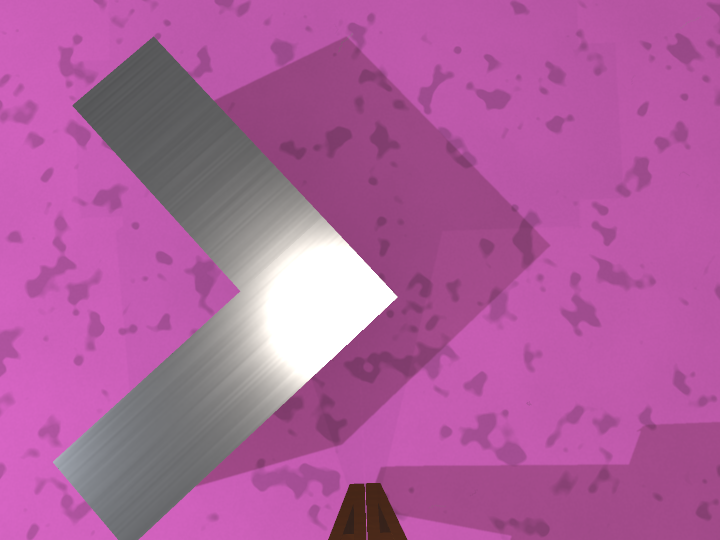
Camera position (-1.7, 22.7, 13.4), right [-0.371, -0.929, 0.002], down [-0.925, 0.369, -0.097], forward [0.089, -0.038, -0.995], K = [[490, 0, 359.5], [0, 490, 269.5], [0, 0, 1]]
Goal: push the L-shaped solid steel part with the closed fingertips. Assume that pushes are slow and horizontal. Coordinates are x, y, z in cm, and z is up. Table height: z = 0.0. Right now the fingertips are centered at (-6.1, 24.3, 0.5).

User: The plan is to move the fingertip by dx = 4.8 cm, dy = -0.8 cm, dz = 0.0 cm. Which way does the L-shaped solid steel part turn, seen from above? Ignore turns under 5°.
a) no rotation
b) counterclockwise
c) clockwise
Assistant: b
